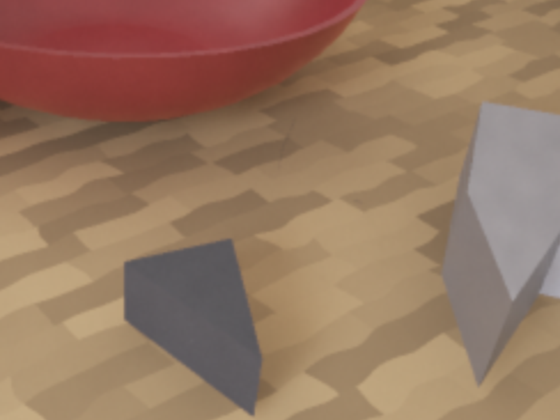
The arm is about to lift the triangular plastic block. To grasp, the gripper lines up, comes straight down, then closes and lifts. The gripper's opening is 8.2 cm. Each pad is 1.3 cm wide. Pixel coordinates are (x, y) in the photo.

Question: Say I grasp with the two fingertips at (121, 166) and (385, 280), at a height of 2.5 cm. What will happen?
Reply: The fingers miss it, and close on air.
